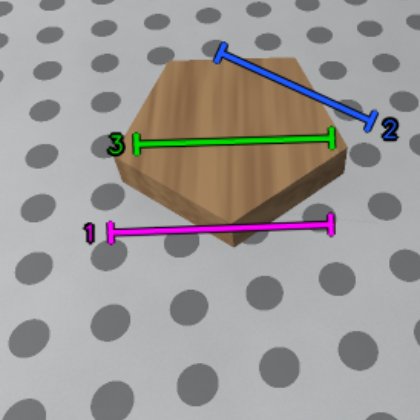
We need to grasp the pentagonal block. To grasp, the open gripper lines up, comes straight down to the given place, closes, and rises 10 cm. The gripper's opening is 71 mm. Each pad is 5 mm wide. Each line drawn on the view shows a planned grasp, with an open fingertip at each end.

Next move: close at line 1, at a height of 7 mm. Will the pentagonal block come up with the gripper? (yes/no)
no
